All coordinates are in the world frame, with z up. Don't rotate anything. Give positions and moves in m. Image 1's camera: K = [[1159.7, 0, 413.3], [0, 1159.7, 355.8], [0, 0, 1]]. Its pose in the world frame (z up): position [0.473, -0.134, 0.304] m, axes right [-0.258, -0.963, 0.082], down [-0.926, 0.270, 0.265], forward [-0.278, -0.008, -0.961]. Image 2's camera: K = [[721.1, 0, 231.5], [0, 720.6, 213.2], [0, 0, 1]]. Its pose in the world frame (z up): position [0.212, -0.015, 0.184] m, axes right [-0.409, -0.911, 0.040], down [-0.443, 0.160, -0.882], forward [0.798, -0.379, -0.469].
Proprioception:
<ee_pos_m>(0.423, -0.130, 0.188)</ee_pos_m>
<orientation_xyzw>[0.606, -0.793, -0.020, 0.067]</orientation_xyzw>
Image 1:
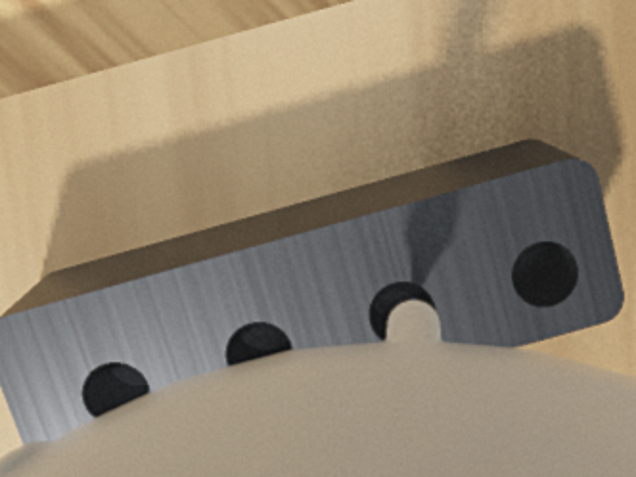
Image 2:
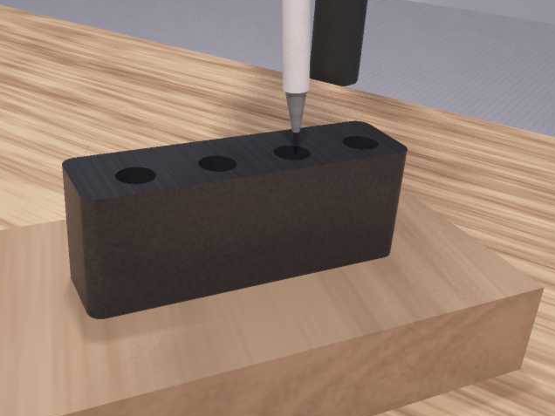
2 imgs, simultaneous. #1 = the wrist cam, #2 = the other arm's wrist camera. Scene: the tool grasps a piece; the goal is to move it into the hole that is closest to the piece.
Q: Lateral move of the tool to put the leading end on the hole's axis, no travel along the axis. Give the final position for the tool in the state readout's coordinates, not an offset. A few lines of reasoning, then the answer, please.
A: Now at (0.423, -0.130, 0.188)
Move by (-0.003, 0.003, 0.000)
x: 0.423 - 0.003 = 0.420
y: -0.130 + 0.003 = -0.127
z: 0.188 + 0.000 = 0.188
Answer: (0.420, -0.127, 0.188)
